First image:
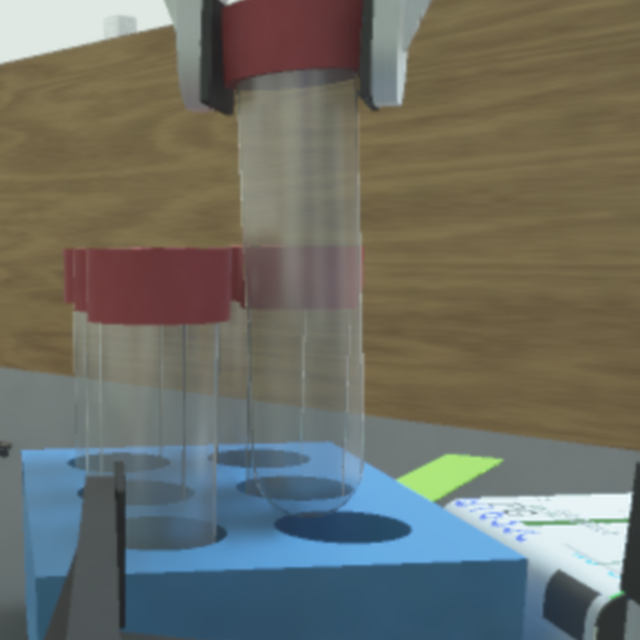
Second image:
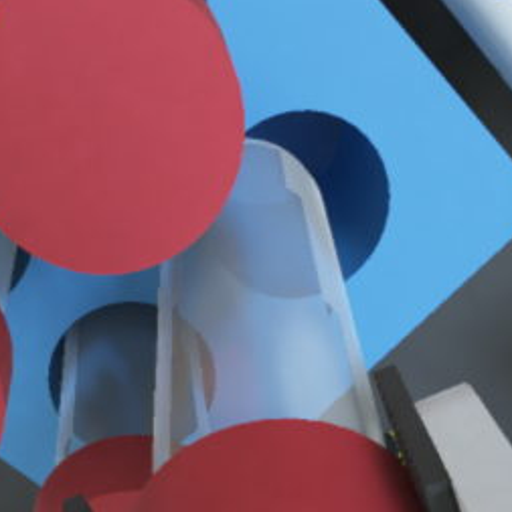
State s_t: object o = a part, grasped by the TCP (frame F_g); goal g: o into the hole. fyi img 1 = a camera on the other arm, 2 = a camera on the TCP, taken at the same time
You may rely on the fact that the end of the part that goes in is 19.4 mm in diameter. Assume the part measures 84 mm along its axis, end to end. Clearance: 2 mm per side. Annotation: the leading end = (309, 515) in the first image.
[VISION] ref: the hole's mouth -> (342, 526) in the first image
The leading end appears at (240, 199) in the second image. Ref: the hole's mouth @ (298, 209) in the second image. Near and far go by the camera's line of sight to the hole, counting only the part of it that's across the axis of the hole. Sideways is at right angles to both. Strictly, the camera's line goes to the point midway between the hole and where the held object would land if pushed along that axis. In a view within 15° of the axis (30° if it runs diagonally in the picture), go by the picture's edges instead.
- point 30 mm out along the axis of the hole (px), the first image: (349, 351)
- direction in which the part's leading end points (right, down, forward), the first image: [0.07, 0.97, 0.23]
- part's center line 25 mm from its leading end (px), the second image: (249, 283)
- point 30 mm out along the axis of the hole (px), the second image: (334, 304)
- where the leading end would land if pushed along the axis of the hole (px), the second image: (240, 198)
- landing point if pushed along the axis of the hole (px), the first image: (309, 518)

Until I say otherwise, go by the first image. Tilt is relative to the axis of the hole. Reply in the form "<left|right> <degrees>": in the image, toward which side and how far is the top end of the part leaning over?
left 3

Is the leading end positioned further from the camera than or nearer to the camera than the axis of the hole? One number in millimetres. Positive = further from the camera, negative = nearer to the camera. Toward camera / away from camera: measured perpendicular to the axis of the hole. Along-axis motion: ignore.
5

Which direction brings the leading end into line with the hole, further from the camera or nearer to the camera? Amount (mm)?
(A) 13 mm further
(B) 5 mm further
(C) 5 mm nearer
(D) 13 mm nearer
C

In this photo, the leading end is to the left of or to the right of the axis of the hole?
left

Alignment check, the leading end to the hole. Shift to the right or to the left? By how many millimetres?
6 mm right
